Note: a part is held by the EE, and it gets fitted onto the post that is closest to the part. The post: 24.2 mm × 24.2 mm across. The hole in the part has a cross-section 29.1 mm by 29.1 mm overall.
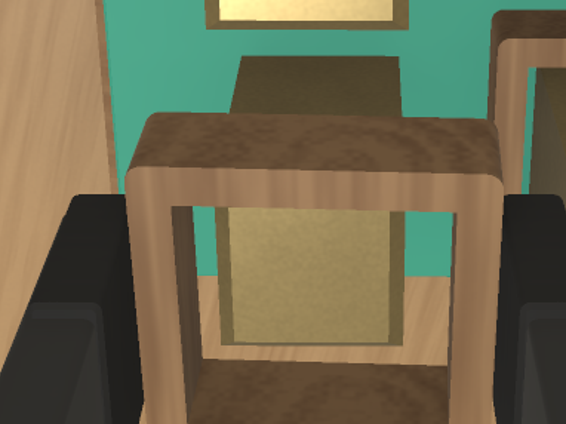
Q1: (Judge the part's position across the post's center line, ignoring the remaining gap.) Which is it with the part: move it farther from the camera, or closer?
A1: Move it farther from the camera, 11.8 mm.

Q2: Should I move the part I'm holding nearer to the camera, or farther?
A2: I should move it farther.

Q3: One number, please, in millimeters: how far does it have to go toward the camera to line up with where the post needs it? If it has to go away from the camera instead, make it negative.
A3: -11.8 mm

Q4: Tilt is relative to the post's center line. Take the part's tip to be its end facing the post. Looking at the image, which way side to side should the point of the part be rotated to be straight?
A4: Left

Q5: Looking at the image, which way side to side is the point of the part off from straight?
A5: Right

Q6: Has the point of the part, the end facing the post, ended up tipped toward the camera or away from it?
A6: Toward the camera

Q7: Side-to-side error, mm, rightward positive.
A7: 1.4 mm

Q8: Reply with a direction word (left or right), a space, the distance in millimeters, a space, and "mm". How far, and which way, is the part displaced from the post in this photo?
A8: right 1.4 mm
